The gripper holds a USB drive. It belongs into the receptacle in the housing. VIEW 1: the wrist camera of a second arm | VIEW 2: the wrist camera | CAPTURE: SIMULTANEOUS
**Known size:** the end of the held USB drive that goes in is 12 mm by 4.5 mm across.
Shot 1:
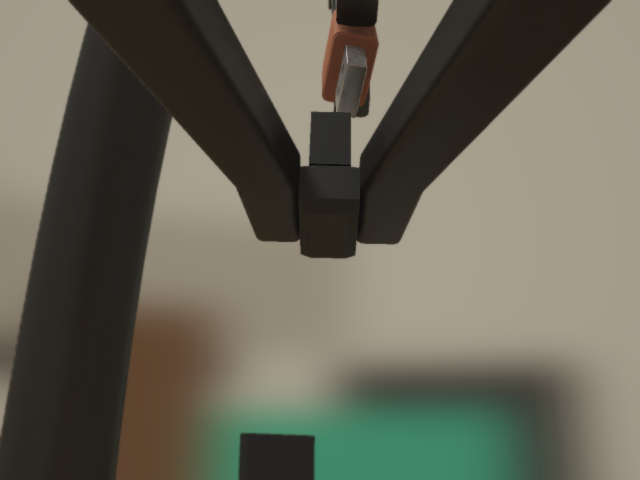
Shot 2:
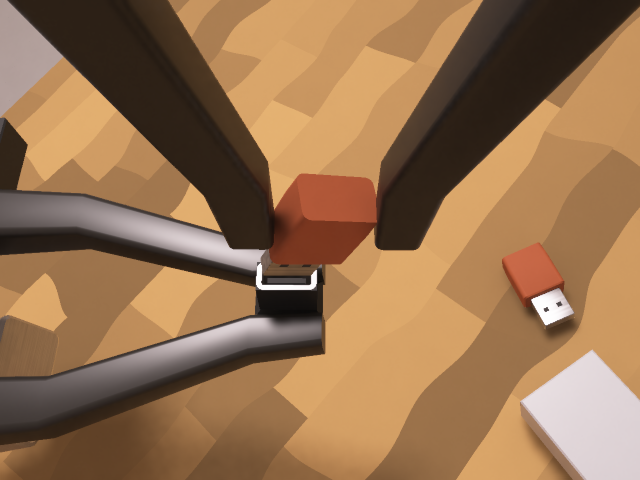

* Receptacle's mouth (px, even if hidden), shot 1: (330, 138)
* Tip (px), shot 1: (351, 91)
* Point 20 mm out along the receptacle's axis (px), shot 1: (332, 70)
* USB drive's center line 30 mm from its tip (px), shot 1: (347, 45)
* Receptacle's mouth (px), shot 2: (286, 276)
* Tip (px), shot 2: (286, 266)
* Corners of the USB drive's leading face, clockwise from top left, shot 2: (259, 257), (308, 258), (311, 275), (262, 275)
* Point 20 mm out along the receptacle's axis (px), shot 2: (282, 238)
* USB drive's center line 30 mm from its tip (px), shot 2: (336, 201)
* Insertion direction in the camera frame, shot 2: [0.00, 0.47, 0.88]
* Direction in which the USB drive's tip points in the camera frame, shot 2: [-0.36, 0.45, 0.82]
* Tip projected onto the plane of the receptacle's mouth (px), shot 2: (288, 291)
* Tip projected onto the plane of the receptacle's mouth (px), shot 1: (351, 141)
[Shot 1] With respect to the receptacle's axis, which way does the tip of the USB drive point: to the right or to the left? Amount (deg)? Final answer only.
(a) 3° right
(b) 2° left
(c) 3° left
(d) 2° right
d
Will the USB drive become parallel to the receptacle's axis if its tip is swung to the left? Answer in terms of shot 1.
Yes
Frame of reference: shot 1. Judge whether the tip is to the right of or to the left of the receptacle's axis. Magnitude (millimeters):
Right, 4.2 mm
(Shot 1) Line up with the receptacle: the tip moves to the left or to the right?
Left
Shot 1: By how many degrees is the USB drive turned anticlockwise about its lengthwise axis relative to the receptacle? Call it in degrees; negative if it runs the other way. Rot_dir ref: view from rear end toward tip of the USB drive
10
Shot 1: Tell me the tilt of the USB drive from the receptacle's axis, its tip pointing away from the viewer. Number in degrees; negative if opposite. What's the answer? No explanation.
-22
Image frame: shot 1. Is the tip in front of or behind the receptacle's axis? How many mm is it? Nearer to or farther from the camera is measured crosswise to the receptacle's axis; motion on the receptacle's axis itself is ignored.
Behind, 0.8 mm
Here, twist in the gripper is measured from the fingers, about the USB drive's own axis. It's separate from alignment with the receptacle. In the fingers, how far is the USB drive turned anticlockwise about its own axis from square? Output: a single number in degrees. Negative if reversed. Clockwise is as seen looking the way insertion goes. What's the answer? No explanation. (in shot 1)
10
